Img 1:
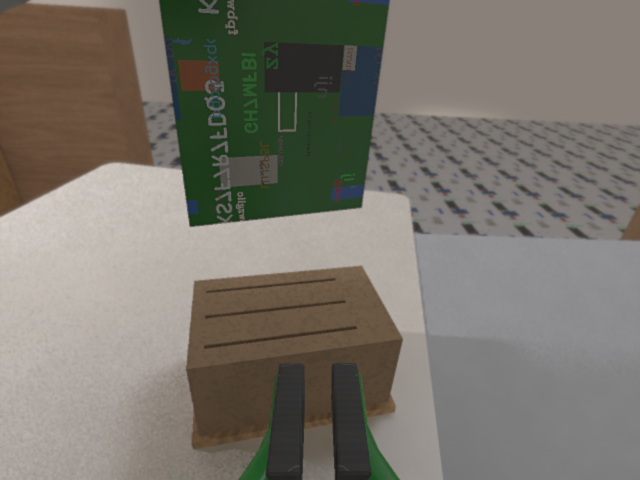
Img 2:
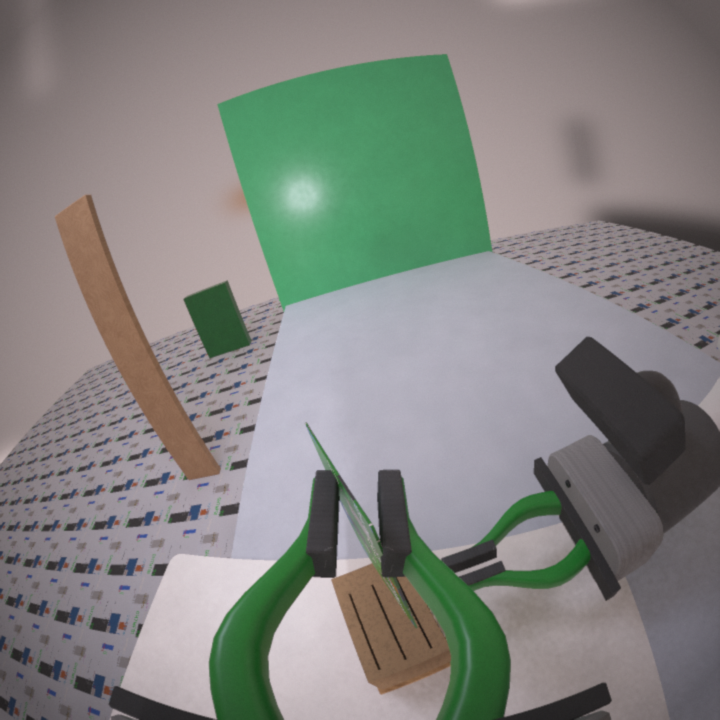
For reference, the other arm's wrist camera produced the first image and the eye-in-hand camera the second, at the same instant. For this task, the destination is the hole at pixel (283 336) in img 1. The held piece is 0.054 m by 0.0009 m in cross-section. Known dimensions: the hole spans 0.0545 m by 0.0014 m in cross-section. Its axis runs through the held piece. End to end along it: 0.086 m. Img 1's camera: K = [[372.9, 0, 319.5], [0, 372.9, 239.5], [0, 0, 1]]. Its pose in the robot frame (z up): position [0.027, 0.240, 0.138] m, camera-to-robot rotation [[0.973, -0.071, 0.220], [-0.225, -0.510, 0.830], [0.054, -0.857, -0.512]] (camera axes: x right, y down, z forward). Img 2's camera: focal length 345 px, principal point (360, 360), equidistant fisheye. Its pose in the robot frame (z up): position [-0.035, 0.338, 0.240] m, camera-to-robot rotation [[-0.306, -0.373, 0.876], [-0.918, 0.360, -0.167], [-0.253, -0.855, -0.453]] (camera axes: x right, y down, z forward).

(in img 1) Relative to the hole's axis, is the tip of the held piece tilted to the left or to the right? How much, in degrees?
Left, 1°

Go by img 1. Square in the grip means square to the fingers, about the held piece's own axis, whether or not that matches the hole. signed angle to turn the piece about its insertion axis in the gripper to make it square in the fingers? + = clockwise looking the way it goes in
+25°

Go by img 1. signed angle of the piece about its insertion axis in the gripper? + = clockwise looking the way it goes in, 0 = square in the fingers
-25°

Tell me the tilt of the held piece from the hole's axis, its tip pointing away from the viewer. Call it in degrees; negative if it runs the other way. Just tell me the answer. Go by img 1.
0

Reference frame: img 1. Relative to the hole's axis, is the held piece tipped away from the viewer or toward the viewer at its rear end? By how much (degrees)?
0°

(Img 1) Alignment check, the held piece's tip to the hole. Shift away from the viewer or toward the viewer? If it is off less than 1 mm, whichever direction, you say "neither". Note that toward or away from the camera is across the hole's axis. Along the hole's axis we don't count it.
Toward

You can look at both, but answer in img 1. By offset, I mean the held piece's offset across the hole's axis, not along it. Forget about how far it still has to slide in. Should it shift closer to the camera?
Yes

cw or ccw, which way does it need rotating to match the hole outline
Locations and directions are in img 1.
cw
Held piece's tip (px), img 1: (281, 216)
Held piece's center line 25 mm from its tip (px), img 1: (282, 135)
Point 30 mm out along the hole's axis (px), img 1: (284, 267)
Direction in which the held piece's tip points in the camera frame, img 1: [-0.06, 0.85, 0.52]
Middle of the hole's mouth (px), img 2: (412, 610)
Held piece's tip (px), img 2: (387, 585)
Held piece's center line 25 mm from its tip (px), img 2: (376, 562)
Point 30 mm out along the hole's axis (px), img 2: (403, 592)
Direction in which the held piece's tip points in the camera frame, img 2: [0.25, 0.86, 0.44]
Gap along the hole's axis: 45.2 mm
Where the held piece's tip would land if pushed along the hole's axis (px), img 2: (402, 614)
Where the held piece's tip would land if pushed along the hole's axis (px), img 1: (281, 325)

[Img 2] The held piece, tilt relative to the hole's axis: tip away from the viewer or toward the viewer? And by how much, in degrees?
0°
